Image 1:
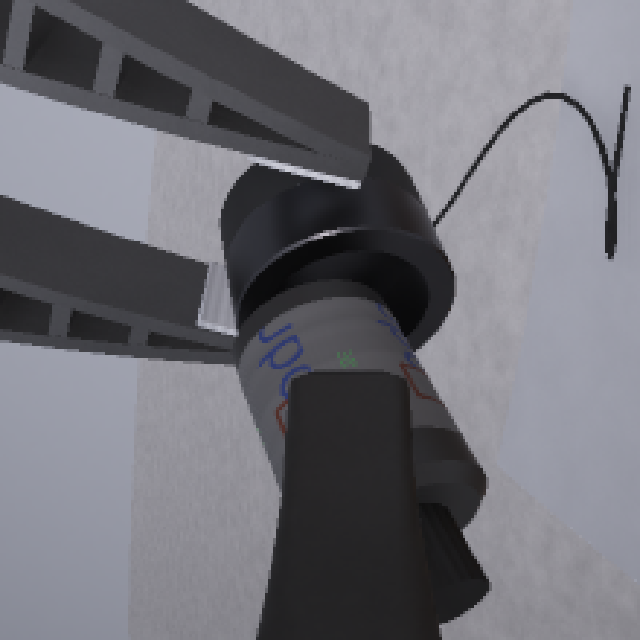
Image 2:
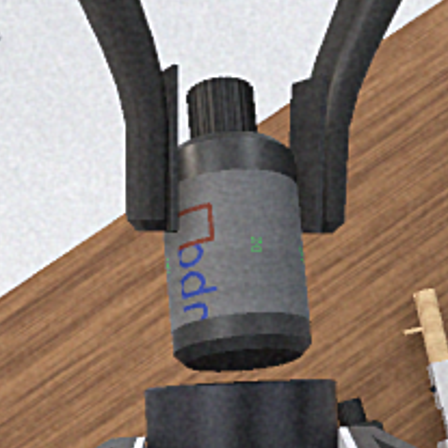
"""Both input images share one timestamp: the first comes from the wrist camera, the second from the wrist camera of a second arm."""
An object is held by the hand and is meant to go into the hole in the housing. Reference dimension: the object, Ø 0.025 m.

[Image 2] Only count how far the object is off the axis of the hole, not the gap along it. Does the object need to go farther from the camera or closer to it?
Farther from the camera, by 7 mm.
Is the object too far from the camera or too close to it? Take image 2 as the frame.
Too close to the camera, by 7 mm.
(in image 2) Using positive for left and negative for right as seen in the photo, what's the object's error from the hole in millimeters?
-1 mm
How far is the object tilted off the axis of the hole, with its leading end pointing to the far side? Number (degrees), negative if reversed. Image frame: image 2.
-7
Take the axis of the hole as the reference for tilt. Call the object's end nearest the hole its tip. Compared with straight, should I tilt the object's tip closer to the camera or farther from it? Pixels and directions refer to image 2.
Farther from the camera.
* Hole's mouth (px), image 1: [348, 311]
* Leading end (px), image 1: [307, 330]
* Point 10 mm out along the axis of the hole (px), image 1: [362, 357]
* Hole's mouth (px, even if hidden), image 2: [239, 384]
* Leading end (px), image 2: [243, 360]
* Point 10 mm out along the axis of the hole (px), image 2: [237, 331]
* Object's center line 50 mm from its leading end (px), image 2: [219, 94]
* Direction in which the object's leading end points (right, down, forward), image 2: [0.08, 0.99, -0.08]
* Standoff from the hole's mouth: 4 mm
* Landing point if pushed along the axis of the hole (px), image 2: [244, 383]
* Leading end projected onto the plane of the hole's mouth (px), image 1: [303, 312]
